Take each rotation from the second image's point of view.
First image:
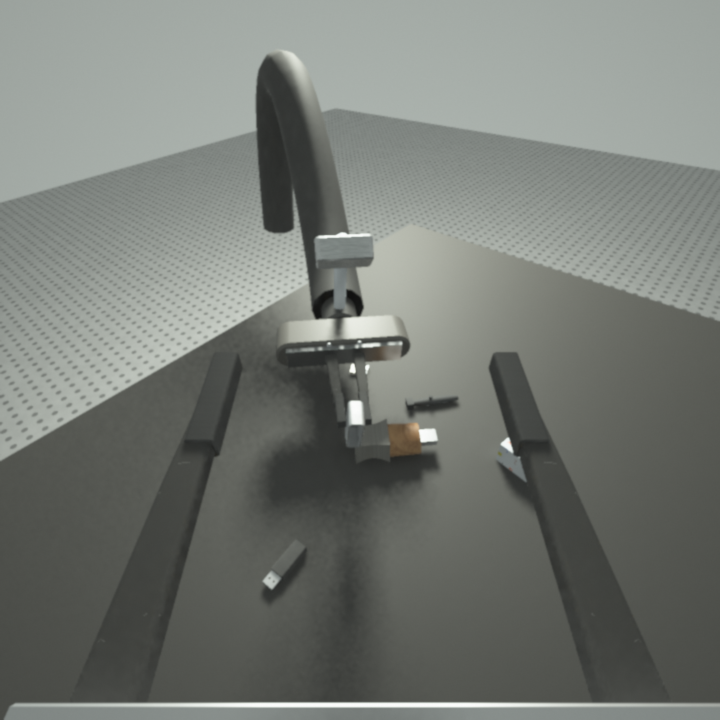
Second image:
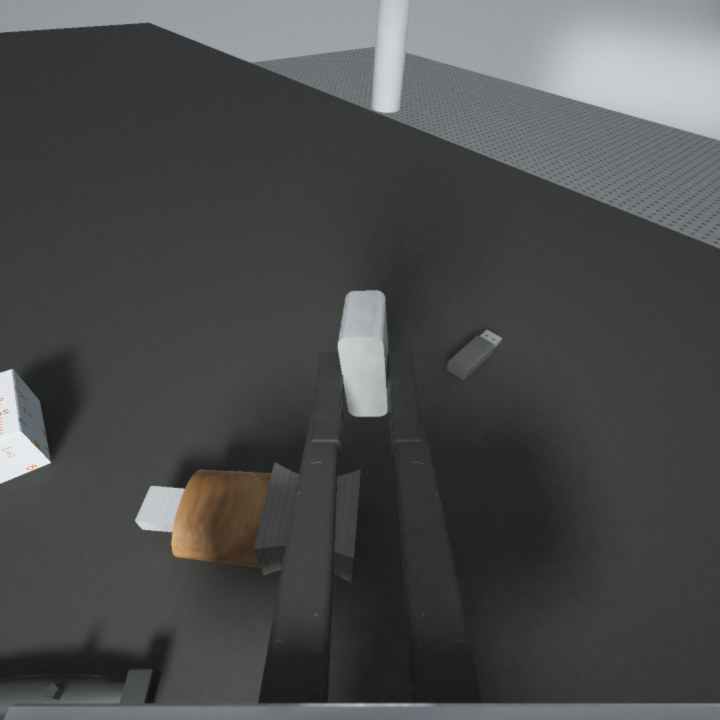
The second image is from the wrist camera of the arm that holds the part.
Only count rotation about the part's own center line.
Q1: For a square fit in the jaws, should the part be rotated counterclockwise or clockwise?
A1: Clockwise

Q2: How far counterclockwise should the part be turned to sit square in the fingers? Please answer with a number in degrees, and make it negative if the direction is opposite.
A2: -5.0
